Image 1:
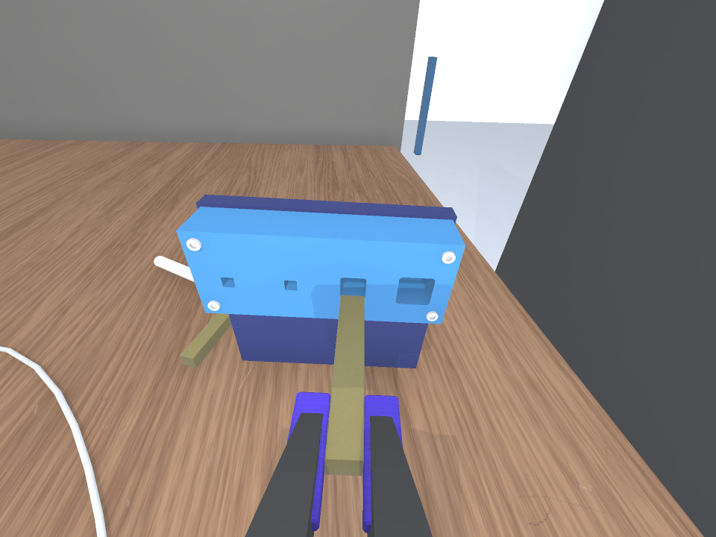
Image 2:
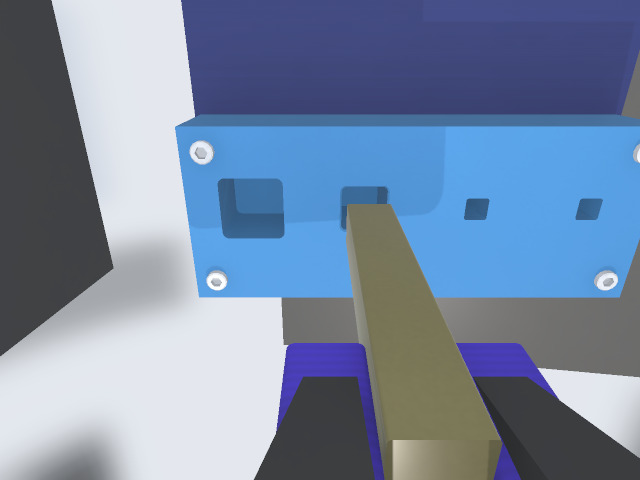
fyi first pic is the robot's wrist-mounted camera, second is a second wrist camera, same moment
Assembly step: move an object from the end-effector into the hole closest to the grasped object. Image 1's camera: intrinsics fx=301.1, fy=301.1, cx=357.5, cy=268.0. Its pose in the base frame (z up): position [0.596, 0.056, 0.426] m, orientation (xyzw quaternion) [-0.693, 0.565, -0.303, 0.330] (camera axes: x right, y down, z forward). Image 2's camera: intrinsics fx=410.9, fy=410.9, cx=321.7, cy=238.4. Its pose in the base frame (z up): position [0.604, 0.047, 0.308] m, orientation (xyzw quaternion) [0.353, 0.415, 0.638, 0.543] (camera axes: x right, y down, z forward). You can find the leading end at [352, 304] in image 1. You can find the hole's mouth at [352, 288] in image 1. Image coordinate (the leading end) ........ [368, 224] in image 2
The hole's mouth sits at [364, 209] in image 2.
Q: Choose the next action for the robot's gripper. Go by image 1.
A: It's lined up and straight, so push it straight in.
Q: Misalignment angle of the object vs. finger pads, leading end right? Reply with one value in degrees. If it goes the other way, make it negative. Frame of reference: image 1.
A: 0
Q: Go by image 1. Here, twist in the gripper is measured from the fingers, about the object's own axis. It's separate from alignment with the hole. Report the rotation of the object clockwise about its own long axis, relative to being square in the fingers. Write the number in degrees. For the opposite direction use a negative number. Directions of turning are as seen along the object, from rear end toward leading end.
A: 0
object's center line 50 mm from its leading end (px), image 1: [345, 431]
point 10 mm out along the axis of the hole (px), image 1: [352, 304]
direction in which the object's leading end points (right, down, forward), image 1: [0.02, -0.60, 0.80]
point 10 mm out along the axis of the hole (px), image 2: [368, 225]
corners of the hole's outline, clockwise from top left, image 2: [341, 187], [388, 187], [385, 230], [341, 230]
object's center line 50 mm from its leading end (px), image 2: [417, 401]
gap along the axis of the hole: 10 mm
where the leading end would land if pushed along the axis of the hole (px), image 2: [364, 209]
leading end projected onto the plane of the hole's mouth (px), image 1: [352, 288]
